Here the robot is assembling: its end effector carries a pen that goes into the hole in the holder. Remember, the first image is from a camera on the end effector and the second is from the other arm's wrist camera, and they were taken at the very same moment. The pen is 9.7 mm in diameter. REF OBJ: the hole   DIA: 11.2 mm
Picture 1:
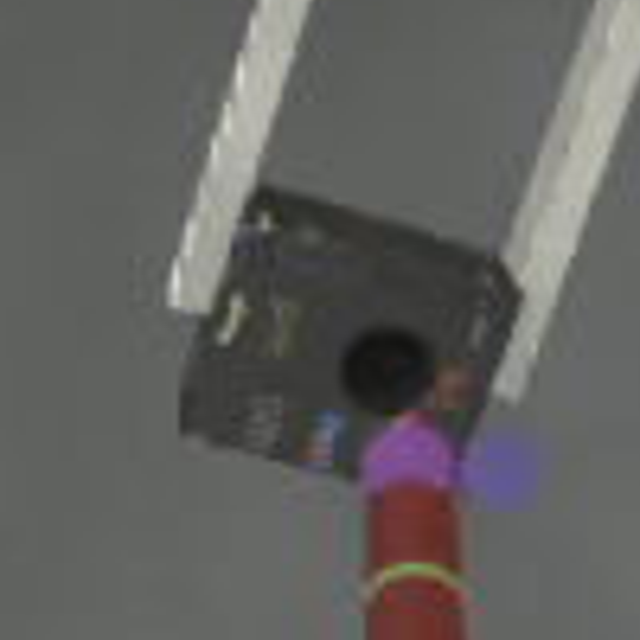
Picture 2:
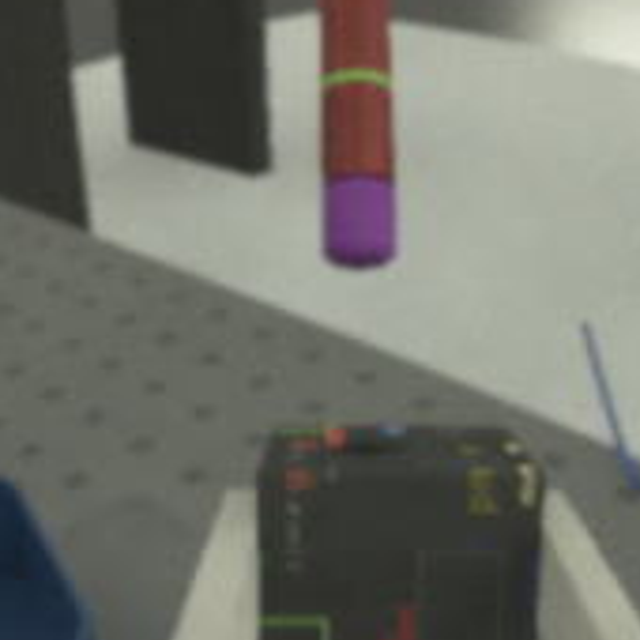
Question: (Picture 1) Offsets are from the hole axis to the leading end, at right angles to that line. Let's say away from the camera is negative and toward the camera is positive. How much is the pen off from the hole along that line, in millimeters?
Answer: -1.5 mm
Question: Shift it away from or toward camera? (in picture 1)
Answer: Toward
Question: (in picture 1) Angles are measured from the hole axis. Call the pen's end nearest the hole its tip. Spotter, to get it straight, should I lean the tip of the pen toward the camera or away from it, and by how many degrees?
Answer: Away from the camera, 16°
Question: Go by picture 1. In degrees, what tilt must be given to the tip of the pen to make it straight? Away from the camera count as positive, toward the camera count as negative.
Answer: +16°
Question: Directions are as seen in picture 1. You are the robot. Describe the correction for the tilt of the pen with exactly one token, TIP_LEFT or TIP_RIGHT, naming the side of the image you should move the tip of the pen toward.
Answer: TIP_LEFT
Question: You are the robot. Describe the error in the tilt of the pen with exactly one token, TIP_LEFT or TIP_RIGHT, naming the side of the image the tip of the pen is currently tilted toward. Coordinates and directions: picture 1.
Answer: TIP_RIGHT
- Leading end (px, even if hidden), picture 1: [407, 454]
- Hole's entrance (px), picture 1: [388, 374]
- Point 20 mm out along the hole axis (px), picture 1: [405, 429]
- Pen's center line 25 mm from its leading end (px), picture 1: [414, 609]
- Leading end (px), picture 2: [360, 262]
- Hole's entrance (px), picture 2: [361, 444]
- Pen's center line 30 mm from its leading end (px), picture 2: [355, 53]
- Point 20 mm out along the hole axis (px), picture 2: [363, 289]
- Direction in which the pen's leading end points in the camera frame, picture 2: [0.03, 1.00, -0.07]
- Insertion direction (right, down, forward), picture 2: [-0.01, 0.97, 0.24]
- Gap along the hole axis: 23.4 mm
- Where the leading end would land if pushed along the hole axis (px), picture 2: [358, 442]
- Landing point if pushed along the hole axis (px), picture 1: [387, 387]
